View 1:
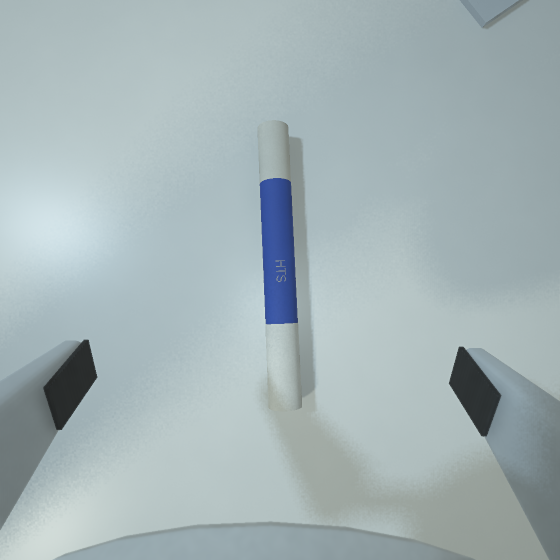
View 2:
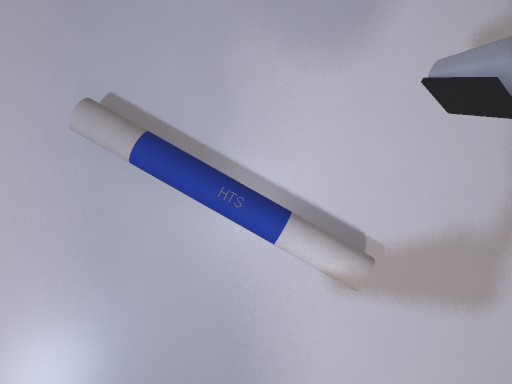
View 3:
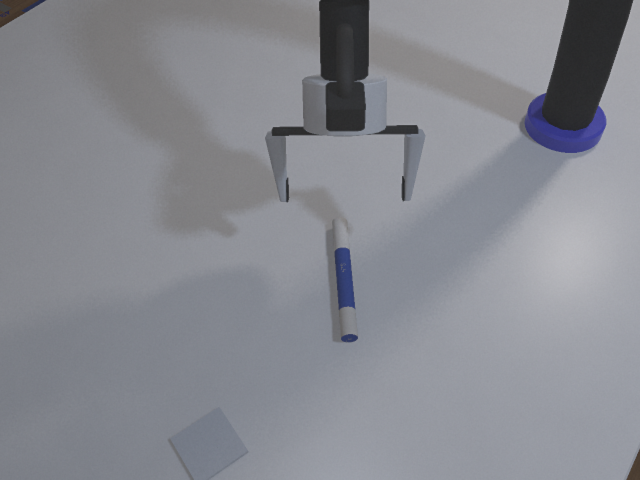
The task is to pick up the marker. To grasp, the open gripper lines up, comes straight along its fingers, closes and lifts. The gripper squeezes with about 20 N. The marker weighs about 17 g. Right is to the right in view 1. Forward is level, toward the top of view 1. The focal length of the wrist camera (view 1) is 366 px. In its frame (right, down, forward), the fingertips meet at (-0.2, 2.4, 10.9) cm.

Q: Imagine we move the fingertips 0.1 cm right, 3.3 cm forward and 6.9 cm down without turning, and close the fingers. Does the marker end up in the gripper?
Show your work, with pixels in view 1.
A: Open fingertips: (167, 272) and (384, 276)
Their height above the table: 0.9 cm
Way in: clear.
The fingers overlap it by 1.2 cm from their tips.
Width at the pads: 1.5 cm
Once gripped, the pads press on it head-on.
Weight: about 17 g
Center of mass: (279, 263)
The pads can hold that.
Answer: Yes.

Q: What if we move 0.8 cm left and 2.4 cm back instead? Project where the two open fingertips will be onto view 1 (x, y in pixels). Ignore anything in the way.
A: (62, 441) and (429, 447)

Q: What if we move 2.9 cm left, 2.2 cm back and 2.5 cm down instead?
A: (42, 411) and (341, 416)
